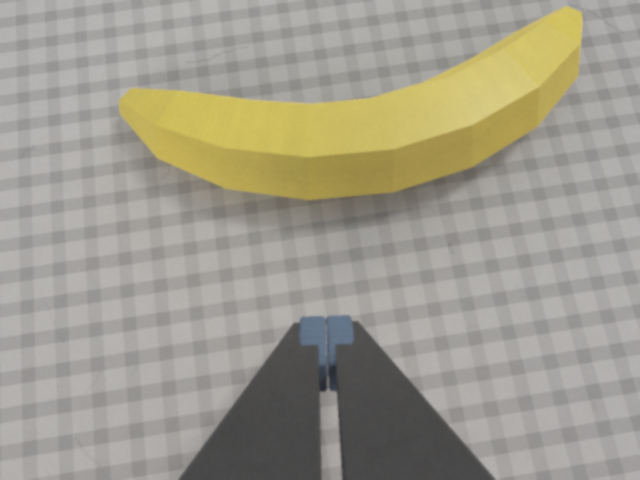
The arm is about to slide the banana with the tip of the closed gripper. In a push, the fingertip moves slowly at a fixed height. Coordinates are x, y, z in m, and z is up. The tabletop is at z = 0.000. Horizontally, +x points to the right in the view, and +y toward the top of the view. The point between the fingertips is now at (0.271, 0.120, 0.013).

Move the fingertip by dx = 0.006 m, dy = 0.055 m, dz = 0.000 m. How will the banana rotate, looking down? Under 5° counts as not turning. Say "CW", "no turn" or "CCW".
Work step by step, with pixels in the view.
The push goes from (325, 328) to (348, 117).
In the view, it goes mostly up.
The center of mass is at (373, 120).
The push's line passes left of the center of mass.
Pushing up, left of the center of mass, turns it clockwise.
Answer: CW

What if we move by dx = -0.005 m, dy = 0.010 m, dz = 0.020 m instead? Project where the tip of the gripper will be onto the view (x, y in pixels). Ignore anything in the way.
(303, 273)
